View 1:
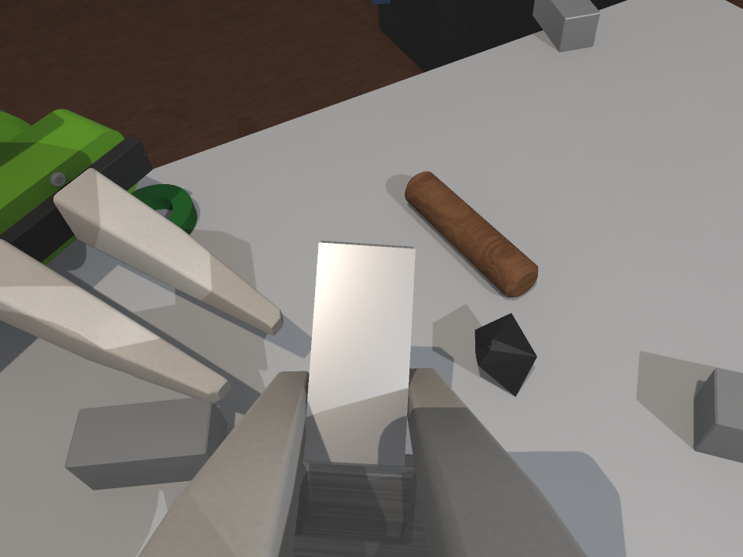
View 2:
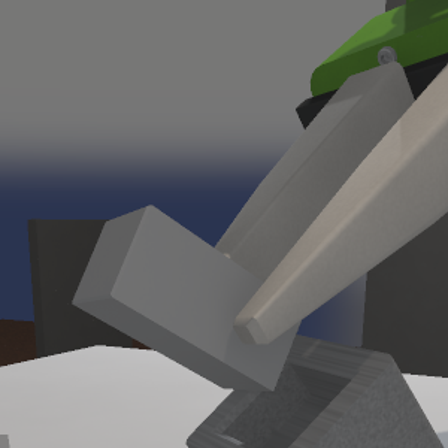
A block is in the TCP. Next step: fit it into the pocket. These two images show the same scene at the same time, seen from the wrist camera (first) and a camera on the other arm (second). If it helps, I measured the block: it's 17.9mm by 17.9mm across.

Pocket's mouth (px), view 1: [350, 497]
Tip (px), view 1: [353, 457]
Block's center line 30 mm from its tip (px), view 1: [362, 300]
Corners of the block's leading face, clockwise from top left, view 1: [311, 448], [393, 453], [401, 468], [305, 462]
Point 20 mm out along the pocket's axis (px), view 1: [349, 404]
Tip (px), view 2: [264, 352]
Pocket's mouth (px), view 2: [281, 403]
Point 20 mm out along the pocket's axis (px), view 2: [232, 335]
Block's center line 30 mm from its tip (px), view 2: [150, 282]
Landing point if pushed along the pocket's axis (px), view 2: [289, 389]
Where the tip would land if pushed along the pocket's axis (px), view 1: [353, 509]

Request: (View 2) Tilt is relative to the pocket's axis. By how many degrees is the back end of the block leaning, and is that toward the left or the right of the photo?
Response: 19°, toward the left.

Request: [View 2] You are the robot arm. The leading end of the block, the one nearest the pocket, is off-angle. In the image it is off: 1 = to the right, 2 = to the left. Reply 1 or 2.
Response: 1

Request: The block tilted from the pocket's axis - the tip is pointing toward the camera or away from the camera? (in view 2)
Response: Away

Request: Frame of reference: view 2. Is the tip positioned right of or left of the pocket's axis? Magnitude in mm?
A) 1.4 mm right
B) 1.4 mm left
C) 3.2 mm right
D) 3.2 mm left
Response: C

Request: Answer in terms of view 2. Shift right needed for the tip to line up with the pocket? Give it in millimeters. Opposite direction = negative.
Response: -3.2

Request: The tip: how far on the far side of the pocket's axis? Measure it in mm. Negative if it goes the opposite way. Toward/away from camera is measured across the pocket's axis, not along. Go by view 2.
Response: 2.7

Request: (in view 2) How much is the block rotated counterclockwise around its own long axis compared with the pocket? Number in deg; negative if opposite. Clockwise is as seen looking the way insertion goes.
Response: 9

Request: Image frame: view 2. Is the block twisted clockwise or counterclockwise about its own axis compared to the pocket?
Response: Counterclockwise

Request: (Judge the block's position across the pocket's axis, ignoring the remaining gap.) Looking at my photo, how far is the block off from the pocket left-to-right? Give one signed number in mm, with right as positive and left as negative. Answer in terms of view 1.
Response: +0.7 mm

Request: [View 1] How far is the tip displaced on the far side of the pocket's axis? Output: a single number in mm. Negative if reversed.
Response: -4.1

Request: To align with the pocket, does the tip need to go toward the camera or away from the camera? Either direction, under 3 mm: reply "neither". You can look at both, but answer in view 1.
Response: Away
